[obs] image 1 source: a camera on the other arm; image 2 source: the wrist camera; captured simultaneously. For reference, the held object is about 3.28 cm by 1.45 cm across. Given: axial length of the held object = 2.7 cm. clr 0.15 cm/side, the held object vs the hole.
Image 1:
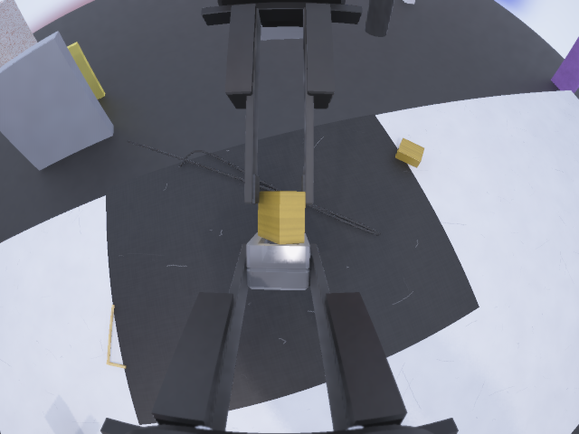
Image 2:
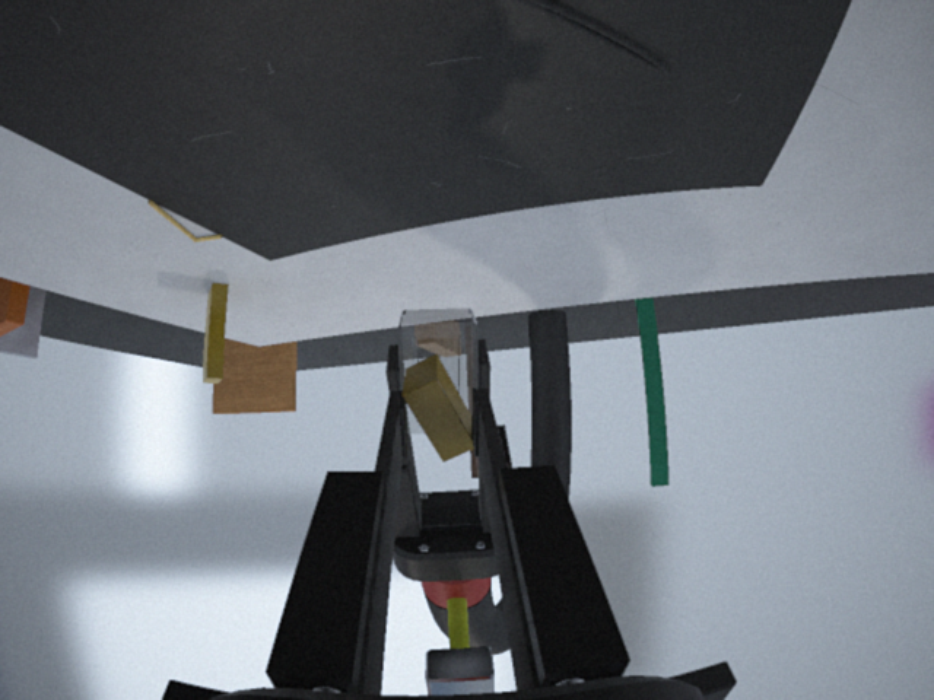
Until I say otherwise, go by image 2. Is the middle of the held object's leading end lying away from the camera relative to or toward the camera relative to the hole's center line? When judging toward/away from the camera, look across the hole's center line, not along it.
away
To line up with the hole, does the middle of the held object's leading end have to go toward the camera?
yes
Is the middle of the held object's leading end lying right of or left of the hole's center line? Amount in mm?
0.0 mm
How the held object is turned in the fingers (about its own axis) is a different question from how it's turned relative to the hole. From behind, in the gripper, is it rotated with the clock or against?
against
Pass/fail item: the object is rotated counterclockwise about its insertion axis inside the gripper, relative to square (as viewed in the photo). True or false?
True
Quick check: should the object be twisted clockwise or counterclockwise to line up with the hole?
clockwise
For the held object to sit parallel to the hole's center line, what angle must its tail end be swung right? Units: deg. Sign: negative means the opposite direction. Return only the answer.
0
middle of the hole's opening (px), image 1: (279, 238)
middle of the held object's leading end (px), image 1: (279, 239)
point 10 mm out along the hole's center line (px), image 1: (279, 221)
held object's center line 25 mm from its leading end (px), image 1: (279, 195)
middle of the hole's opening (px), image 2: (439, 380)
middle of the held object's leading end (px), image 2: (439, 392)
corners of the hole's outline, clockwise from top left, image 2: (416, 341), (459, 340), (460, 417), (420, 418)
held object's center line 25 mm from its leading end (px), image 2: (440, 420)
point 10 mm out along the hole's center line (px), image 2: (439, 390)
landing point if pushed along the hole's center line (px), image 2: (439, 392)
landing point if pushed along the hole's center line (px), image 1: (279, 239)
